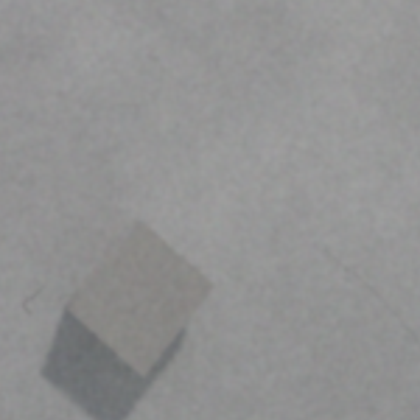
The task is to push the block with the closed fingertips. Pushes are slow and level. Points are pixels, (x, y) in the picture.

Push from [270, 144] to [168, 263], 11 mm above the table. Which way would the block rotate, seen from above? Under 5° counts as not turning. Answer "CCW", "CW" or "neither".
neither
